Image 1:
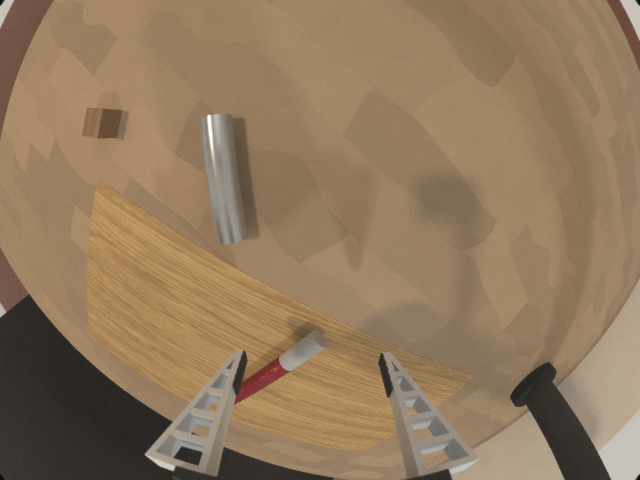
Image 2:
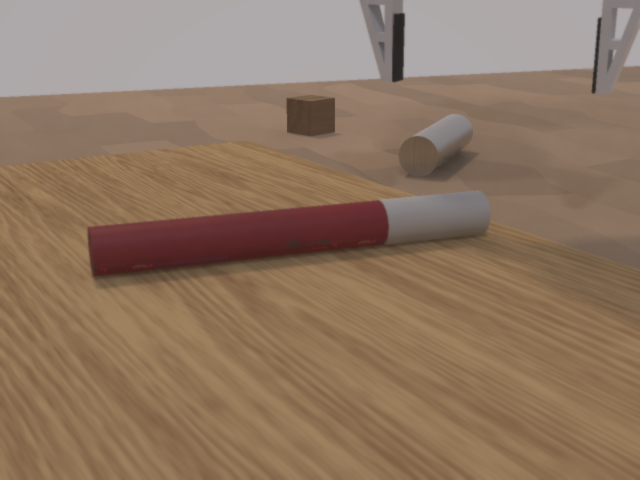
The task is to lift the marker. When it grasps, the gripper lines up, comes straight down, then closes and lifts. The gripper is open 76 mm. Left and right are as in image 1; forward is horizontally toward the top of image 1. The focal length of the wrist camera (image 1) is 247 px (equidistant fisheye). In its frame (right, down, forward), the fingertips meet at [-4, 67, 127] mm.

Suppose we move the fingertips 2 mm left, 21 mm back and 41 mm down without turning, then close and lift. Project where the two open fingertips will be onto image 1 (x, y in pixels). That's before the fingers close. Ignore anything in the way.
[261, 335] and [362, 337]

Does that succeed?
No.
